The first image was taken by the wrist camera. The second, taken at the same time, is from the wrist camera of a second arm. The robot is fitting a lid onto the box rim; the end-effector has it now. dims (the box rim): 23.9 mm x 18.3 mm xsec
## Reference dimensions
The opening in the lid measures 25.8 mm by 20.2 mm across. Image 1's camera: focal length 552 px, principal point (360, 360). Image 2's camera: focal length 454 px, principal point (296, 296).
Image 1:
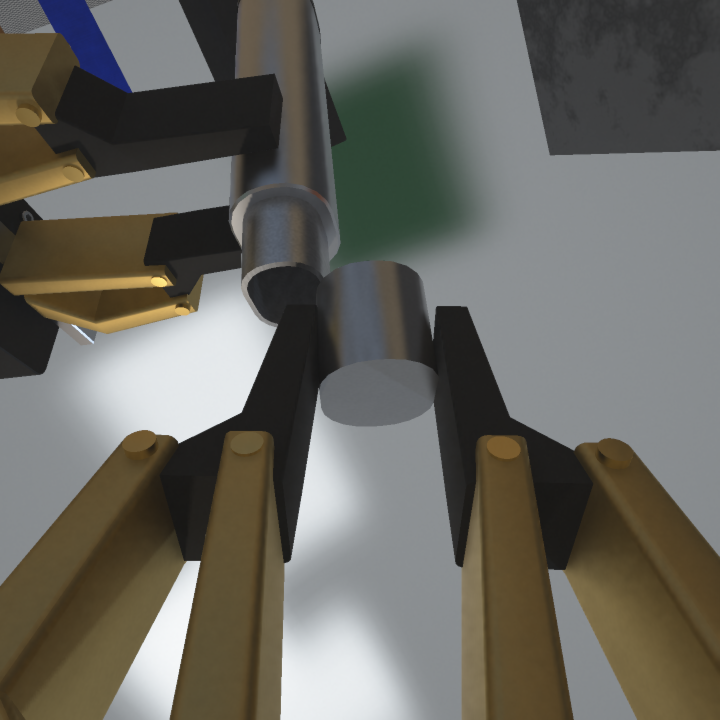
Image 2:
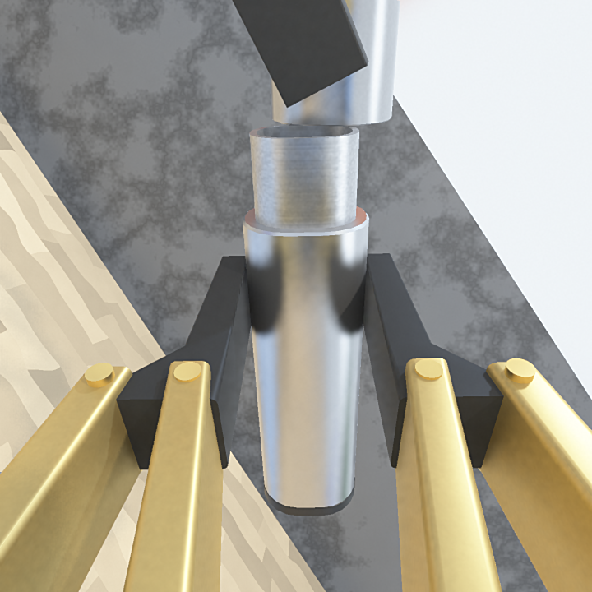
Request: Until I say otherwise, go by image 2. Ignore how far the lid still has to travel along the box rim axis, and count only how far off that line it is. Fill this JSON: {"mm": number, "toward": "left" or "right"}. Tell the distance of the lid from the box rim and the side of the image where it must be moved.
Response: {"mm": 6.3, "toward": "left"}
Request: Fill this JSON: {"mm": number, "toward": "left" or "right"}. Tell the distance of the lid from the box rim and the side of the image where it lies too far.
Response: {"mm": 6.3, "toward": "right"}
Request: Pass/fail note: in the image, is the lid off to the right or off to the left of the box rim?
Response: Off to the right
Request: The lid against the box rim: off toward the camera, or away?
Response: away
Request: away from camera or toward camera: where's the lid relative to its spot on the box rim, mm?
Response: away from camera, 17.3 mm
